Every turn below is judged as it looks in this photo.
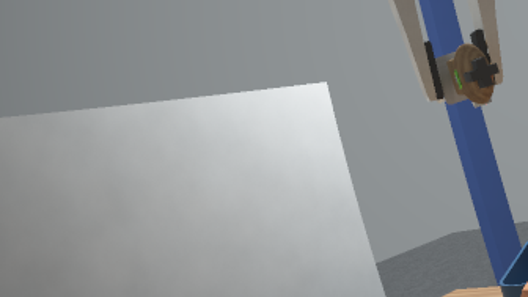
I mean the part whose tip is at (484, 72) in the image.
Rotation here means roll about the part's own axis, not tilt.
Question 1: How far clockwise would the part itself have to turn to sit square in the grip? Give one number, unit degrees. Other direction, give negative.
5
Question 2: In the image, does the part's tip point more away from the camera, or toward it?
toward
